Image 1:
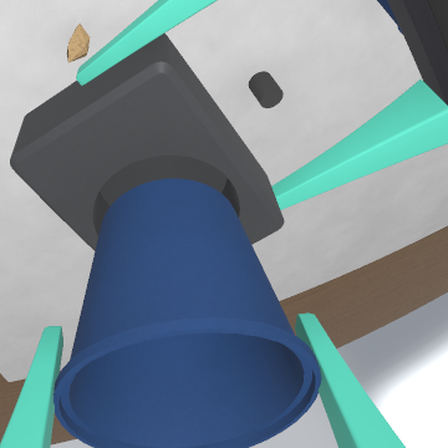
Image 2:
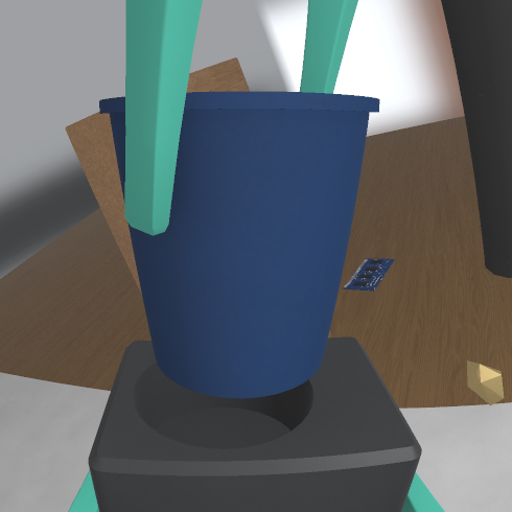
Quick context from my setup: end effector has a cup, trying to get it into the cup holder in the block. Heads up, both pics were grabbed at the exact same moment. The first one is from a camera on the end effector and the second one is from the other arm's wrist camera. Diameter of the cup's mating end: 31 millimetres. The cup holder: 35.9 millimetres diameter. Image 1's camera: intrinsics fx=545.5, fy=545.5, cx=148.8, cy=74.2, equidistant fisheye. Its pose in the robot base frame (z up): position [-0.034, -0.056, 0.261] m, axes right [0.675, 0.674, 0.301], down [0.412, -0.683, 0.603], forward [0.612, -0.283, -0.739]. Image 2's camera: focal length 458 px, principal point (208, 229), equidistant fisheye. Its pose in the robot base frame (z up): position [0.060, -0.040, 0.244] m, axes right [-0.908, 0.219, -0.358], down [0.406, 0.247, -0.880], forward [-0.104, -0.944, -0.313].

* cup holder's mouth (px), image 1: (166, 216)
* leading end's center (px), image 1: (169, 234)
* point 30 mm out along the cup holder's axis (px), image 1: (176, 309)
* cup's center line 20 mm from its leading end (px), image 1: (177, 300)
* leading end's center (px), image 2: (239, 349)
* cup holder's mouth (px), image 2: (223, 389)
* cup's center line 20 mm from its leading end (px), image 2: (239, 246)
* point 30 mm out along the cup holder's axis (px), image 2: (223, 245)
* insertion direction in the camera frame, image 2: [0.01, 0.97, 0.26]
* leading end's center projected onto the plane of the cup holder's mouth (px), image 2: (238, 394)
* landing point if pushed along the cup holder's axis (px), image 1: (166, 205)
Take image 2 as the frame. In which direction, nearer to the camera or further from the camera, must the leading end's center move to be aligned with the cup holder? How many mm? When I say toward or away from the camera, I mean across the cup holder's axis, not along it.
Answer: 1.8 mm further
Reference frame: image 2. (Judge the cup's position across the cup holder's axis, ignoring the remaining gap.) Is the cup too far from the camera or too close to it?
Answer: Too close to the camera, by 1.8 mm.
